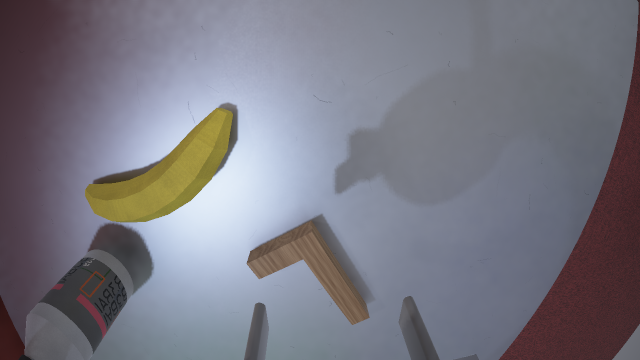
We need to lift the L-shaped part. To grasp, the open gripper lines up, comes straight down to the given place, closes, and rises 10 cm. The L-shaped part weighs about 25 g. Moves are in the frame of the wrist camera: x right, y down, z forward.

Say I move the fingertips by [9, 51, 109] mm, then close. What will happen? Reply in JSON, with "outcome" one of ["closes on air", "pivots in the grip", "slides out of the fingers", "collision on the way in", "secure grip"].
{"outcome": "secure grip"}

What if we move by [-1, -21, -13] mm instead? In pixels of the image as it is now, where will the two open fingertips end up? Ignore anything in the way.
[257, 285] and [408, 279]

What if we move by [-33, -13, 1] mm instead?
[200, 286] and [331, 287]
